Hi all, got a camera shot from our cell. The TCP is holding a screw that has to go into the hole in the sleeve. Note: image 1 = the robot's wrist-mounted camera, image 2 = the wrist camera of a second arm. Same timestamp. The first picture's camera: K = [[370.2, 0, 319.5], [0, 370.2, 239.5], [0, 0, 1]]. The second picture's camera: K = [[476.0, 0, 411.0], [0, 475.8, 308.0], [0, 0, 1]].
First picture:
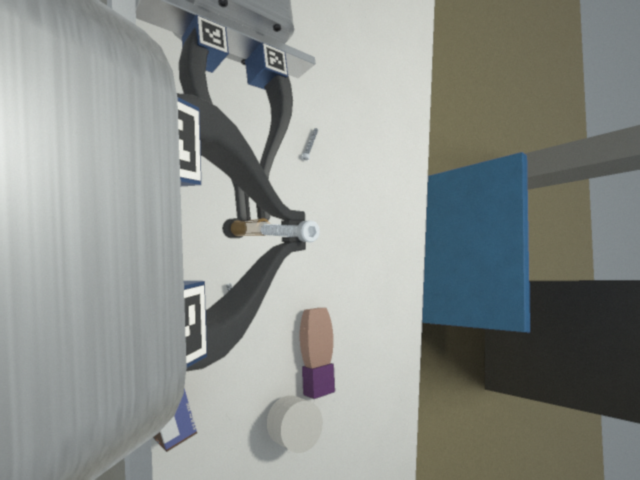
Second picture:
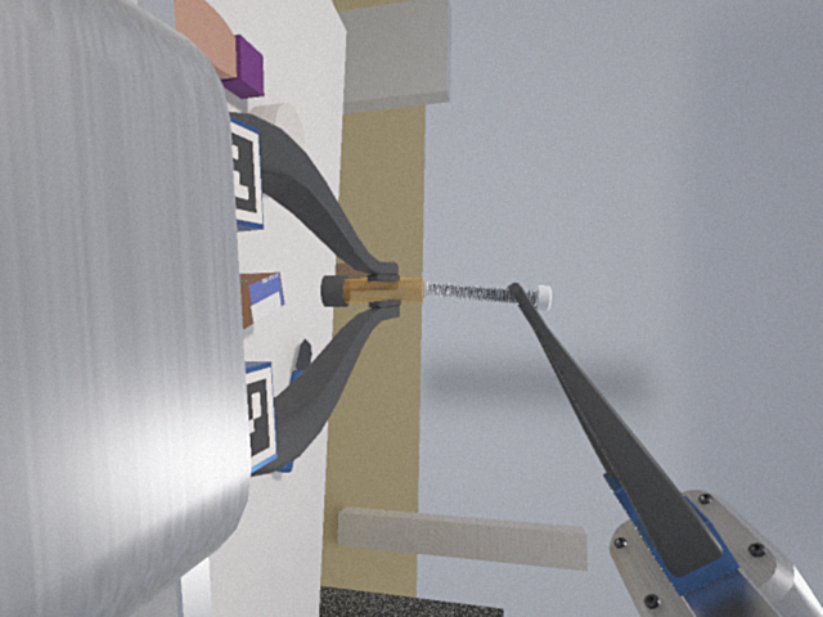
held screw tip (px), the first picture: (265, 229)
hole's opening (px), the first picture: (263, 227)
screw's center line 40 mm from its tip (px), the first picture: (306, 231)
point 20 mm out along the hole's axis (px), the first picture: (285, 226)
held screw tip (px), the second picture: (426, 289)
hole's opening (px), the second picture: (423, 290)
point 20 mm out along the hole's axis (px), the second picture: (479, 289)
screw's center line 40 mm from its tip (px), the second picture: (537, 298)
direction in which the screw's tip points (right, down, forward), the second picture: [-0.99, -0.08, 0.08]
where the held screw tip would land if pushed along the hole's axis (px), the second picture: (424, 289)
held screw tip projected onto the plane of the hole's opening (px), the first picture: (264, 229)
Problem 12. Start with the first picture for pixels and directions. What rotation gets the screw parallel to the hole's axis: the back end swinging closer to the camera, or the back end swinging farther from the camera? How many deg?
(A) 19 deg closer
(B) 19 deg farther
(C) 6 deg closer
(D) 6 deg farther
D
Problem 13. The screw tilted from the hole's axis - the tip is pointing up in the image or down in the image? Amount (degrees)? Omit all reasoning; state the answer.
up, 2 deg
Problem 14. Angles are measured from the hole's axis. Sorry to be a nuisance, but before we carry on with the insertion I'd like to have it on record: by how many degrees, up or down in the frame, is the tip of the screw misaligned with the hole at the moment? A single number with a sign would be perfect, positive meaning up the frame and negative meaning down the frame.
+2°
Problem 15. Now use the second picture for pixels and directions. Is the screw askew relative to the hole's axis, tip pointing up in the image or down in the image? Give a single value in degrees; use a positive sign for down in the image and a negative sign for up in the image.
-5
